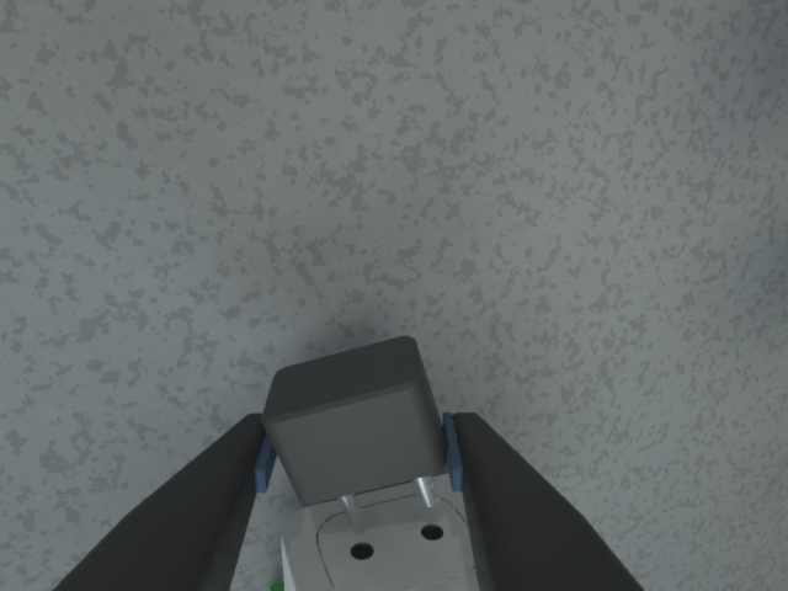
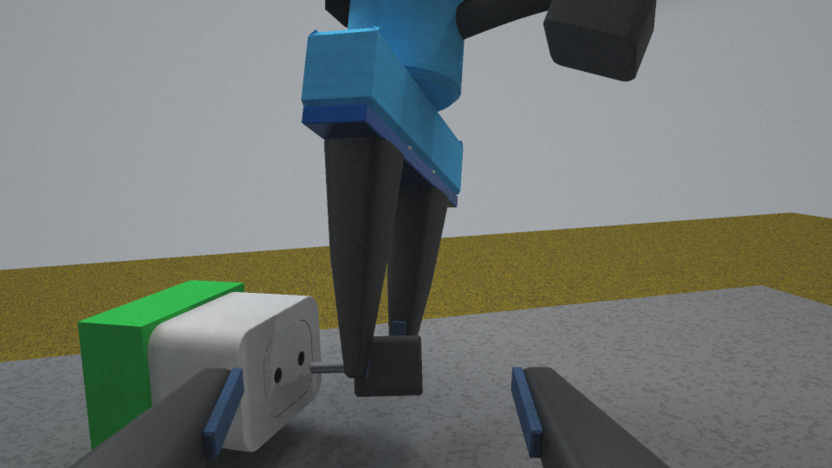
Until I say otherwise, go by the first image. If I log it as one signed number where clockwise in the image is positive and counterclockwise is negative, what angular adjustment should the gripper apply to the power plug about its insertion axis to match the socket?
-20°
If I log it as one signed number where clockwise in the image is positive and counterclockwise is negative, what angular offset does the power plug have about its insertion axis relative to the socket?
20°
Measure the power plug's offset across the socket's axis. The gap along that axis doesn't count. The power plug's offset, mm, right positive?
-1.3 mm
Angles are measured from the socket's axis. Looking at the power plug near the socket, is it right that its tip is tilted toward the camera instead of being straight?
No
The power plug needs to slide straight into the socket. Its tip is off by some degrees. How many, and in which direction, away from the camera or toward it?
6 degrees, away from the camera.
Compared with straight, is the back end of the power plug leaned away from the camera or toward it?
Toward the camera
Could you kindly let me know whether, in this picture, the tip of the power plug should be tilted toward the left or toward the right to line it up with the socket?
The tip should be tilted toward the left.
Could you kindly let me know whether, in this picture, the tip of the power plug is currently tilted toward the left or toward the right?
The tip is tilted toward the right.
